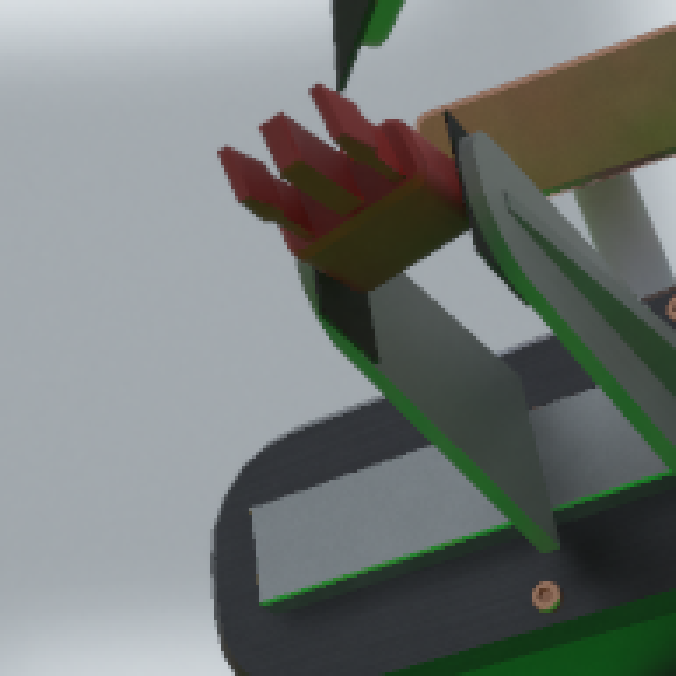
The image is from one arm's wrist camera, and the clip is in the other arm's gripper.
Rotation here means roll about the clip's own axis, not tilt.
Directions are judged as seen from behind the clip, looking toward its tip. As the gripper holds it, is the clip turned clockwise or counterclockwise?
Clockwise
